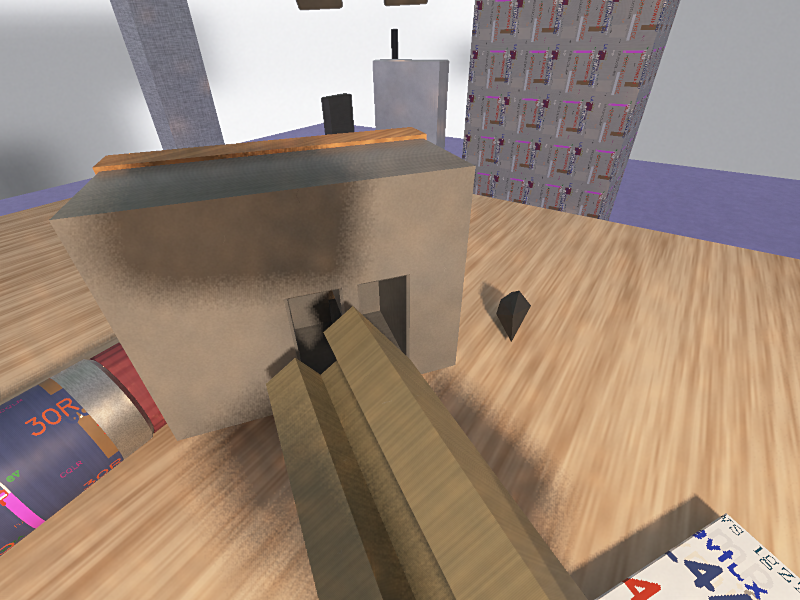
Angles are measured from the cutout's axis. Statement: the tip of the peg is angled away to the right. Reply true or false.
false
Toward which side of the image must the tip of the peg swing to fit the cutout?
Right
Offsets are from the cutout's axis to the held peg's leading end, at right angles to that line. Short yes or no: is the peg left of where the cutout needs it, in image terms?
Yes
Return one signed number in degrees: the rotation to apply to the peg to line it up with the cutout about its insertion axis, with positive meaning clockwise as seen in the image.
33
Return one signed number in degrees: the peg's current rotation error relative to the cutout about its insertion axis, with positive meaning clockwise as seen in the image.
-33
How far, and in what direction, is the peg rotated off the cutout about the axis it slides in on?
33 degrees counterclockwise
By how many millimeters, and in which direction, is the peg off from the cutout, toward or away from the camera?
2.5 mm away from the camera
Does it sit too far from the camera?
Yes.
